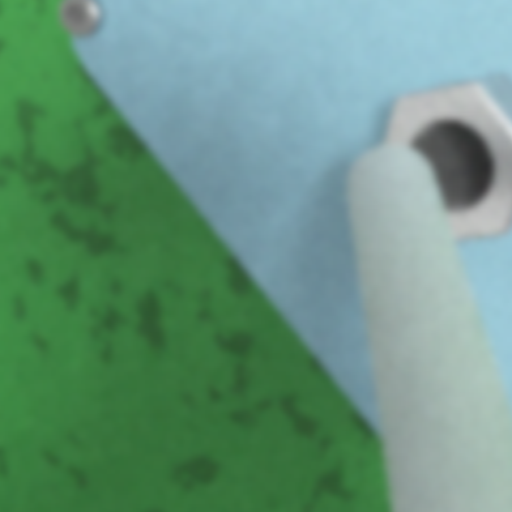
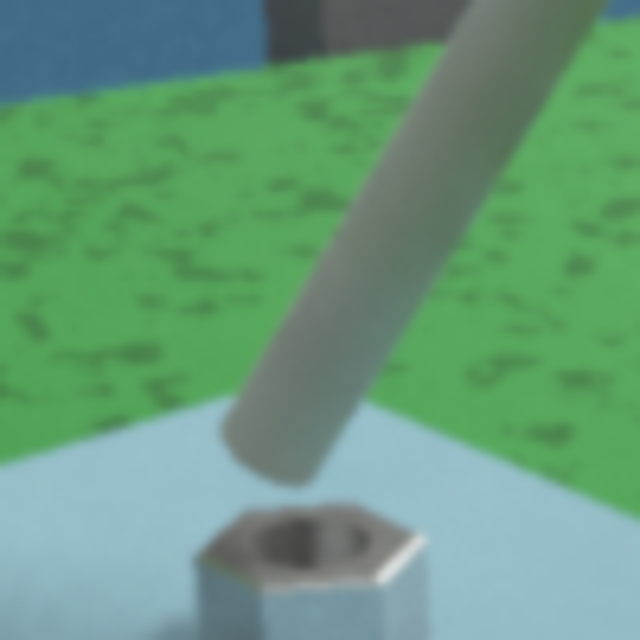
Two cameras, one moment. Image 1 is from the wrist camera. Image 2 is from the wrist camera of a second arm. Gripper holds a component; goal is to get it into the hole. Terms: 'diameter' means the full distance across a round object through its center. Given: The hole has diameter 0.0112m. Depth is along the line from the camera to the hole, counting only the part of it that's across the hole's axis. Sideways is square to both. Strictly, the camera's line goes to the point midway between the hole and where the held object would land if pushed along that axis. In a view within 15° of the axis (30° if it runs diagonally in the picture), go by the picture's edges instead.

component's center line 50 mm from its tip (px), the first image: (445, 416)
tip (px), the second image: (267, 450)
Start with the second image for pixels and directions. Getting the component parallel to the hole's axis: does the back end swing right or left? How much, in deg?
left, 30°
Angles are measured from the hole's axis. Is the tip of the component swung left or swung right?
It's swung left.
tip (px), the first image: (391, 186)
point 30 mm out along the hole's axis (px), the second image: (289, 222)
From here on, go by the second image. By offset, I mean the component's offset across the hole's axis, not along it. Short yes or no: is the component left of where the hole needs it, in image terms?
Yes
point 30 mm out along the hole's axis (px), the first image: (318, 224)
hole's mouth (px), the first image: (450, 166)
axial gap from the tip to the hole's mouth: 9 mm
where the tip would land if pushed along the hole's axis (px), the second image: (273, 546)
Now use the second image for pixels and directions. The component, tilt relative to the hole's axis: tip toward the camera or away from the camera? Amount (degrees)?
away, 13°
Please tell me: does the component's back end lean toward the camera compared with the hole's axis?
yes
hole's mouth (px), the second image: (309, 542)
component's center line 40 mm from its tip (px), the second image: (483, 96)
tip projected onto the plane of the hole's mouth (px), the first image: (426, 170)
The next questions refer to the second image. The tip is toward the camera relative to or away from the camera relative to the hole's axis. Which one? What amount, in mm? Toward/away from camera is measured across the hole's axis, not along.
0 mm
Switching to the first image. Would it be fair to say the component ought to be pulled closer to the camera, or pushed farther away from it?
pulled
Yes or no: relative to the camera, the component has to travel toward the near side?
Yes
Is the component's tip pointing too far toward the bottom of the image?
No
